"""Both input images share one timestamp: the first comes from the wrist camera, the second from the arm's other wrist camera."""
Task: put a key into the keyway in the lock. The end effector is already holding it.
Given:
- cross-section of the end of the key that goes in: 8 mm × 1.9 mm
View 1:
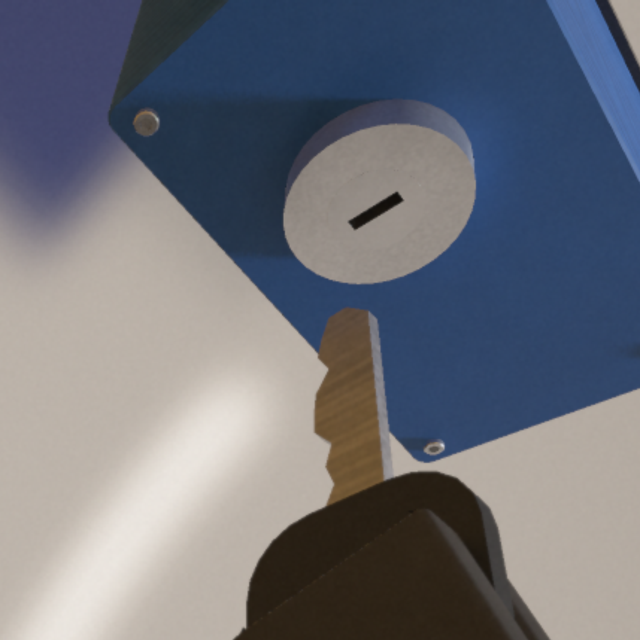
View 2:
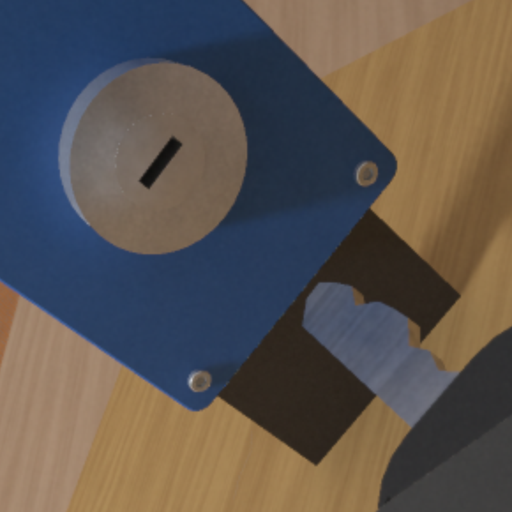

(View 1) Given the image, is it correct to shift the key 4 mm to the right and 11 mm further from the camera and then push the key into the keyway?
Not yet. Tilt the key's back end 4° to the left, pivoting on its tip. Turn it 3° clockwise, as seen from its back end. Then make that move, and guide it straight in.
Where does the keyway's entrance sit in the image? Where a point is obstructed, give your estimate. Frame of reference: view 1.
(375, 211)
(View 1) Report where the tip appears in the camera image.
(341, 317)
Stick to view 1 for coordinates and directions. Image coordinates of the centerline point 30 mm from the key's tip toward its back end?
(354, 505)
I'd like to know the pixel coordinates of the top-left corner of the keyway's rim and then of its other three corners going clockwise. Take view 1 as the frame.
(347, 221), (397, 190), (404, 200), (354, 230)
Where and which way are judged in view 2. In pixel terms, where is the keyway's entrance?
(160, 162)
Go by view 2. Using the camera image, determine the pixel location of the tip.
(318, 294)
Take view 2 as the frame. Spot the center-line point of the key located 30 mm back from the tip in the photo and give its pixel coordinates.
(450, 403)
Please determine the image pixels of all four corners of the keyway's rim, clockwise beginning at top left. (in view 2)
(172, 135), (182, 144), (148, 189), (138, 181)
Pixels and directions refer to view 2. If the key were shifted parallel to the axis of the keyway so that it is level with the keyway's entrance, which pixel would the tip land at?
(207, 219)
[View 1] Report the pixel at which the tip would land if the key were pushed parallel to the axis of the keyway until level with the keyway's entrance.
(347, 148)
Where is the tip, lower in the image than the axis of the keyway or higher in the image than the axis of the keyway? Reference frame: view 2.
lower
